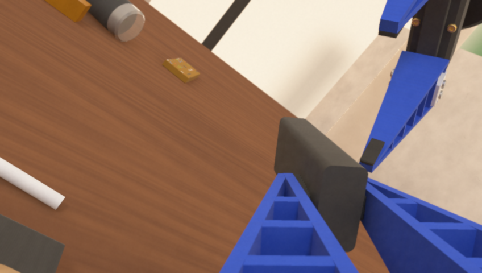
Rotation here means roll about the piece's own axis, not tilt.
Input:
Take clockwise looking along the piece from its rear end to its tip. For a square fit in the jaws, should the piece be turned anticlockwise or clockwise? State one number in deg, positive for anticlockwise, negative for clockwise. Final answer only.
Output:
3.9

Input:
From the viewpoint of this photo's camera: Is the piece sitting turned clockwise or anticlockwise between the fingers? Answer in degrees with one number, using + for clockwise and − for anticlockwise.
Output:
3.9
